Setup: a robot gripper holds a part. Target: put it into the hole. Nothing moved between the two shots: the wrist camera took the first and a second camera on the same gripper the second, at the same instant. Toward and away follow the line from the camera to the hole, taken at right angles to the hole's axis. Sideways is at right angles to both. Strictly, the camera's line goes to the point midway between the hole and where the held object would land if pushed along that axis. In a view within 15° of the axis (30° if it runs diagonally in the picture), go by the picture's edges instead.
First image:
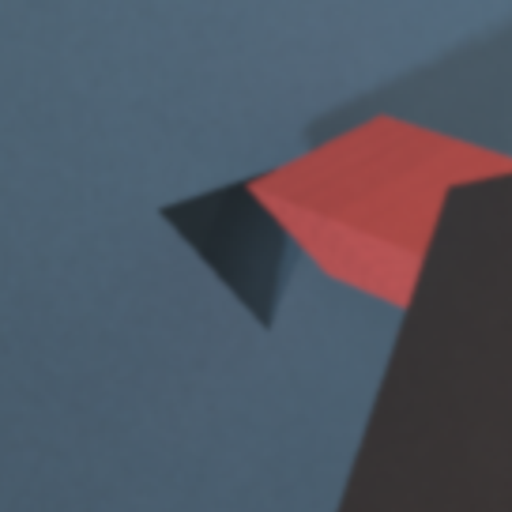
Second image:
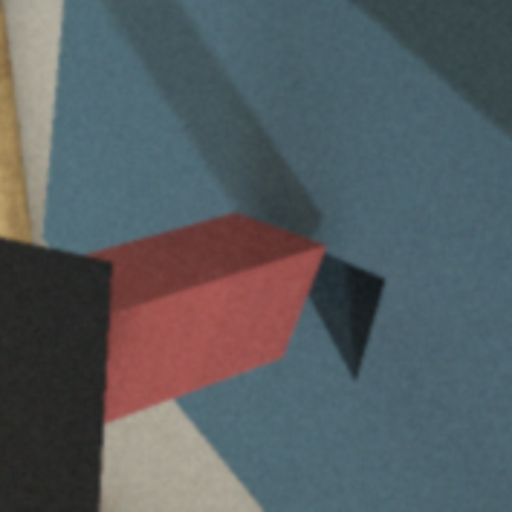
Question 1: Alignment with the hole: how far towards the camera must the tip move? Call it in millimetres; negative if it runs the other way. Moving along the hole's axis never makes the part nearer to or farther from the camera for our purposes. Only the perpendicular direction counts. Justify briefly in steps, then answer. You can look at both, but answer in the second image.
The second image: tip at [284, 269], hole at [336, 296]
The first image: tip at [317, 189], hole at [259, 227]
Let g be the gap along the axis, d the offset away from the second image's camera, and s the offset downward in the second image
s ≈ -5.4 mm
In the second image it looks 3.0 mm out along the axis: 0.87 g + 0.5 d + 0.01 s = 3.0
In the first image it looks 2.2 mm out along the axis: 0.43 g - 0.76 d - 0.49 s = 2.2
Solving: g = 2.4 mm, d = 1.9 mm
Answer: 1.9

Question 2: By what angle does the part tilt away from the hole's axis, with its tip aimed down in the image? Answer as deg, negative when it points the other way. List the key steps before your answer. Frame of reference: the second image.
Tip at [284, 269]
20 mm back along its center line: [133, 318]
If it were straight, that would be at [141, 375]
The difference has a component of 50.0 px up in the image
At about 10.47 px/mm, that's 50.0 / 10.47 = 4.8 mm
Its rear end leans asin(4.8 / 20) = 14° that way, so its tip points down in the image
Answer: 14
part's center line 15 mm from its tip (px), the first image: [414, 227]
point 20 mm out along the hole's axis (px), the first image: [335, 281]
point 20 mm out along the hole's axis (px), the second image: [196, 406]
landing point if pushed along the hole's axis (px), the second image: [300, 257]
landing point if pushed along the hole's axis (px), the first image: [308, 183]

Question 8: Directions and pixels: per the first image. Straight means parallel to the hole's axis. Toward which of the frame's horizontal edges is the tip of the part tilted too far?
Toward the top edge
